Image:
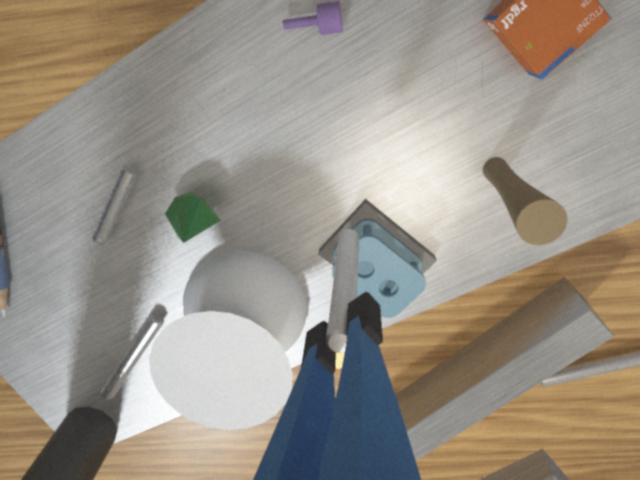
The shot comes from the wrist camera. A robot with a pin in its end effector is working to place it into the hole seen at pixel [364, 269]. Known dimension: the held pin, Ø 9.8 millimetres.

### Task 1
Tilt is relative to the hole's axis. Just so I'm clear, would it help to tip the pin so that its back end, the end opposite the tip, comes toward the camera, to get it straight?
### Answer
Yes
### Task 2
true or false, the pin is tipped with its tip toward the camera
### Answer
true
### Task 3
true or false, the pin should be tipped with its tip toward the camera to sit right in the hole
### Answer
false
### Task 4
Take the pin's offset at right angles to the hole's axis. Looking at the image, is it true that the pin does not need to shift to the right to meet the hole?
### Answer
No
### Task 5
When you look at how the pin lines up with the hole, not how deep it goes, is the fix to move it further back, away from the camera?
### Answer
Yes
